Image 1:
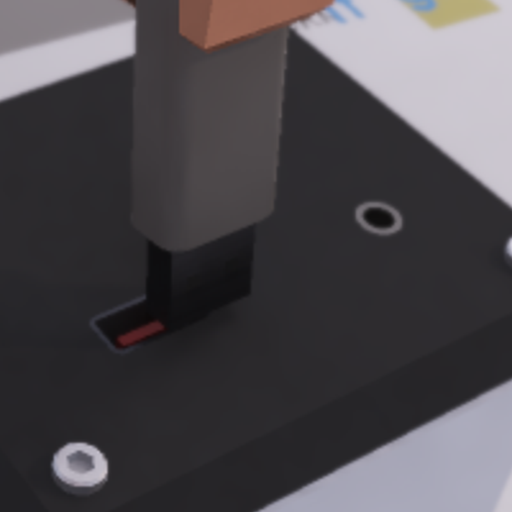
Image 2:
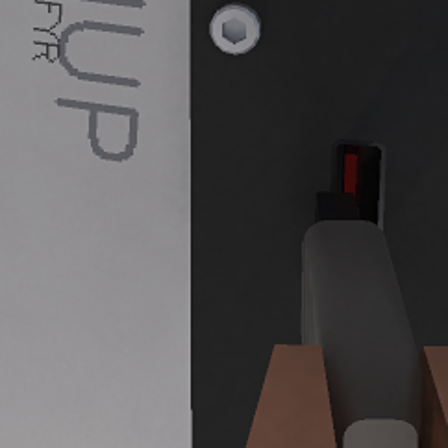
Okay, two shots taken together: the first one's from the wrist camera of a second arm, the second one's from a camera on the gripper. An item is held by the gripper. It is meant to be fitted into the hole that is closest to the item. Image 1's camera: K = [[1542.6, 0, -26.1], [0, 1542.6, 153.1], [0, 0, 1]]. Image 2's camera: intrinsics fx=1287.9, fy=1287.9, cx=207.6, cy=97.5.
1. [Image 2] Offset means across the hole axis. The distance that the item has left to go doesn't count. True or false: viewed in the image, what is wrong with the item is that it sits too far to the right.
False

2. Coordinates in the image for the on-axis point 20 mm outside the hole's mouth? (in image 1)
(173, 189)

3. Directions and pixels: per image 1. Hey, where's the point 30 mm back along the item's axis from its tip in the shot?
(209, 76)

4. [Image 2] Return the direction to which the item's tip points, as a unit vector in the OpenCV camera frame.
[0.01, -0.31, 0.95]

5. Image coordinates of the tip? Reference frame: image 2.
(333, 238)

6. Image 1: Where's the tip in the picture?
(198, 303)

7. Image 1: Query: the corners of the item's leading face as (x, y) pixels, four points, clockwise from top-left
(144, 311), (226, 276), (251, 295), (168, 332)

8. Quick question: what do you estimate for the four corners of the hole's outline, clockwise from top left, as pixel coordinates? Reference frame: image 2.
(336, 143), (381, 146), (376, 247), (333, 243)

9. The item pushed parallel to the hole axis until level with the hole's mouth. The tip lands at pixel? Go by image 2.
(335, 231)

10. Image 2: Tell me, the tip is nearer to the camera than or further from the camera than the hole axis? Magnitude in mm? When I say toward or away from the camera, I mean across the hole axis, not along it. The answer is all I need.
further, 5 mm

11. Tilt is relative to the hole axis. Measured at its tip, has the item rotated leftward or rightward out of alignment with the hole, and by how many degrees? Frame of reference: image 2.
Leftward, 10°

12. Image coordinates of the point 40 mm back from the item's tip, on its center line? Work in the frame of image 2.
(369, 428)

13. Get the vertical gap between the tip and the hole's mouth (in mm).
2 mm

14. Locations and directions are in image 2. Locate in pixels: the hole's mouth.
(356, 196)

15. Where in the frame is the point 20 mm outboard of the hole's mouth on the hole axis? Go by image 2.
(341, 268)

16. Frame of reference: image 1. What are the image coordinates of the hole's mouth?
(150, 317)

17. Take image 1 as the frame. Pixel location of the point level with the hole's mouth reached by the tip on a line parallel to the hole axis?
(195, 316)

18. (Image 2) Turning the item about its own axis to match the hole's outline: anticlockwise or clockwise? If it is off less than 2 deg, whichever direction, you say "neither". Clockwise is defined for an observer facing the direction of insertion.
neither

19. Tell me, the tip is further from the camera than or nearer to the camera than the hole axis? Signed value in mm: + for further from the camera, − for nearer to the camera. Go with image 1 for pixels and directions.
2

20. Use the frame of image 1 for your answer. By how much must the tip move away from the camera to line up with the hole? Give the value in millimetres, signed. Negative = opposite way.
-2
